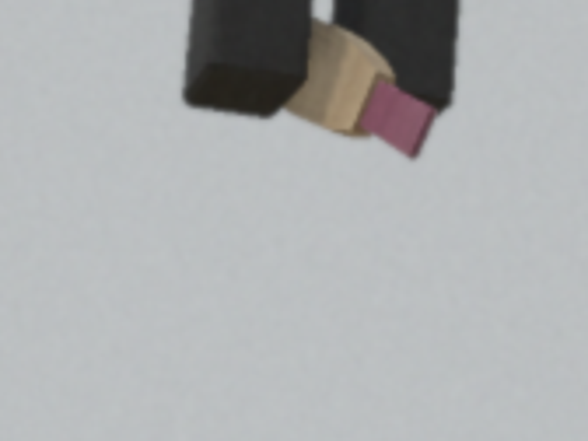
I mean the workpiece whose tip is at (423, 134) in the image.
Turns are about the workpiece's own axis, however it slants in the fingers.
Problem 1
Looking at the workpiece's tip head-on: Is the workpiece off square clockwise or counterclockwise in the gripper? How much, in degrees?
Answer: 13 degrees clockwise

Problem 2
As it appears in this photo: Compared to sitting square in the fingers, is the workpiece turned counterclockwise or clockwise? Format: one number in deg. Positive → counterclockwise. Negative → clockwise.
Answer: -13

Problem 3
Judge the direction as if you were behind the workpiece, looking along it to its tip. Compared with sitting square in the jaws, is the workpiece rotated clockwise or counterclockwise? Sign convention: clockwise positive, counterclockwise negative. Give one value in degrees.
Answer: -13

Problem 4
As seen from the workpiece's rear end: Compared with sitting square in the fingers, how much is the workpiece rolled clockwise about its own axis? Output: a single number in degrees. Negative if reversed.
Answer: -13
